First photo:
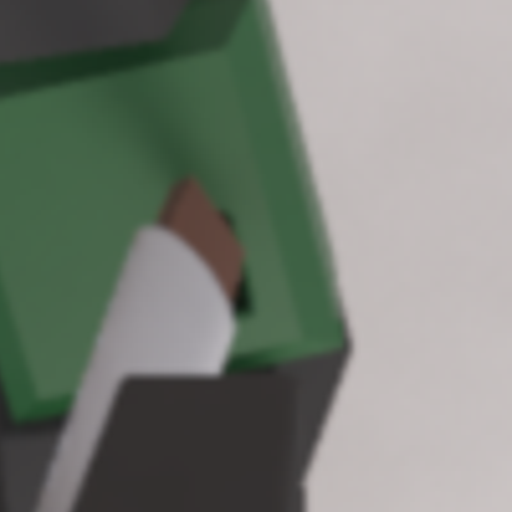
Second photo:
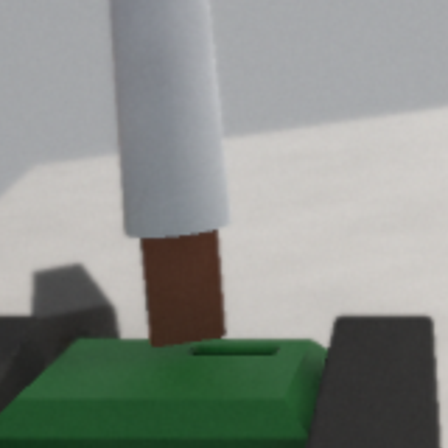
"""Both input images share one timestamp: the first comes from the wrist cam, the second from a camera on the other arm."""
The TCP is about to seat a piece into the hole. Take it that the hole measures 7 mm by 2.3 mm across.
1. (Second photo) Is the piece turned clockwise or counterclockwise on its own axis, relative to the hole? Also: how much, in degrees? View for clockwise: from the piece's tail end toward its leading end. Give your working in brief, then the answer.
Across its leading end, its midline runs from (150, 344) to (225, 333)
Matched to the hole, that would run from (150, 339) to (225, 338)
So it's rolled about 19° counterclockwise
So: counterclockwise, 19°
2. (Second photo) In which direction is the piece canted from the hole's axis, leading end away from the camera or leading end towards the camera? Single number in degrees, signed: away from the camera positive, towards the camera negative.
8
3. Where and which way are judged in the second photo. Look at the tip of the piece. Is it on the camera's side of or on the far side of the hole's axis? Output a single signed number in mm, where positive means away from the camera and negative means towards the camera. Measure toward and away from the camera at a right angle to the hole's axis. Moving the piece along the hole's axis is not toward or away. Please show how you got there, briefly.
The second photo: leading end at (188, 339), hole at (233, 350)
The first photo: leading end at (208, 219), hole at (221, 267)
Let g be the gap along the axis, d the offset away from the second photo's camera, and s the offset to the right in the second photo
s ≈ -3.7 mm
In the second photo it looks 1.1 mm out along the axis: 0.96 g + 0.27 d = 1.1
In the first photo it looks -0.8 mm across the axis (right is positive): 0.91 d + 0.42 s = -0.8
Solving: g = 0.9 mm, d = 0.8 mm
So: 0.8
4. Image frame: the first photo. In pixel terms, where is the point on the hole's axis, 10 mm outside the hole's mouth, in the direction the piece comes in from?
(222, 336)
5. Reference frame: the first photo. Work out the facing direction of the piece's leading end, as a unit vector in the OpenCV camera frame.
[-0.01, -0.38, 0.92]
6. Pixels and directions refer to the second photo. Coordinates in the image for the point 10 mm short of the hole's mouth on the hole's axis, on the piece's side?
(230, 233)
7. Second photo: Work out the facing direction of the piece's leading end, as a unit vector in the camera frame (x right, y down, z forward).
[0.02, 0.96, 0.29]
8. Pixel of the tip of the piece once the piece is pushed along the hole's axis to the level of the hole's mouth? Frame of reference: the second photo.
(188, 350)
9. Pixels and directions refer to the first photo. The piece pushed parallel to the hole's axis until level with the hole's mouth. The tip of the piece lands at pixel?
(208, 213)
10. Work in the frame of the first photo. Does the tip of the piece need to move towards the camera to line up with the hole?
no
